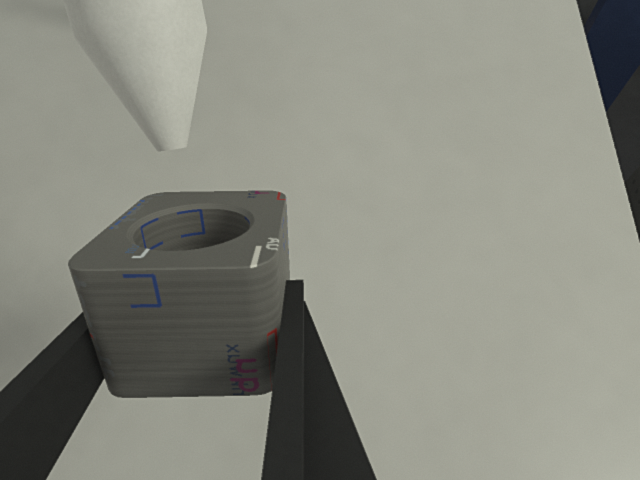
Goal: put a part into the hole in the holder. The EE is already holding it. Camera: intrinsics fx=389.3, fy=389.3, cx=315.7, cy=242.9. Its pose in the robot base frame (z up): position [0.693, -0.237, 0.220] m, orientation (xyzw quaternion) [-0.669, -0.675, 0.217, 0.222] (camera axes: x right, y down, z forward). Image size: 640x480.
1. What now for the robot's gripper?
Tilt the part's back end 4 degrees right and 8 degrees towards the camera, pivoting on its tip. Move the part 2 mm right and 6 mm towards the camera. Then slide it straight in.

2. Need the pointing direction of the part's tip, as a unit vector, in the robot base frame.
[0.56, 0.14, -0.82]

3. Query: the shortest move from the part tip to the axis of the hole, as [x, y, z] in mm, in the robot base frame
[4.3, 4.0, 2.4]

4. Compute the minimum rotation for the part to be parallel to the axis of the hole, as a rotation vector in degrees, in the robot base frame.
[-6, 6, -3]

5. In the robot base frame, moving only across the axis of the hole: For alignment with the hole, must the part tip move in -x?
no
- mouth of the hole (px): [192, 223]
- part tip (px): [172, 149]
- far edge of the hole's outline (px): [189, 205]
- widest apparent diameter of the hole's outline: 118 px
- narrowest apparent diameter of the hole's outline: 41 px
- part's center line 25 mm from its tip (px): [145, 38]
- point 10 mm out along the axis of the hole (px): [186, 186]
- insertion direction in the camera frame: [0.01, 0.90, 0.43]
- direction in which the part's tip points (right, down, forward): [0.13, 0.94, 0.33]
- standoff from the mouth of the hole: 18 mm
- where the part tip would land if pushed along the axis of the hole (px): [183, 216]
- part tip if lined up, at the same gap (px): [181, 153]
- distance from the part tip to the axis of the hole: 6 mm
